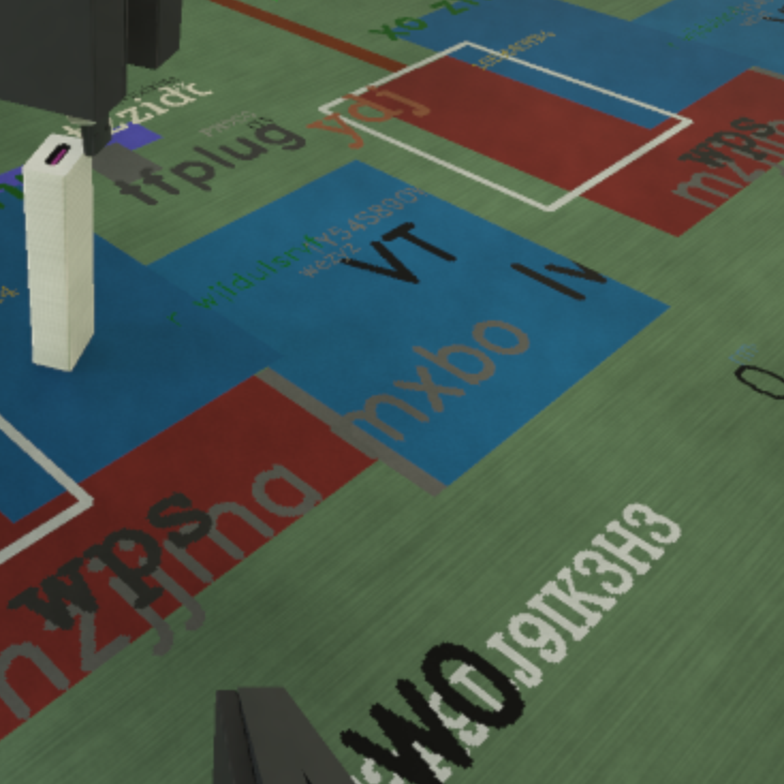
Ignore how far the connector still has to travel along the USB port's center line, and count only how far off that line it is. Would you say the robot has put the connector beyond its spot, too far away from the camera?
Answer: No
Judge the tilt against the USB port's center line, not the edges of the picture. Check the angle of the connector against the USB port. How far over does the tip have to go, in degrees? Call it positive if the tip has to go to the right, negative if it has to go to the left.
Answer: -6°
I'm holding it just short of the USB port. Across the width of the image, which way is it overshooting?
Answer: To the right.
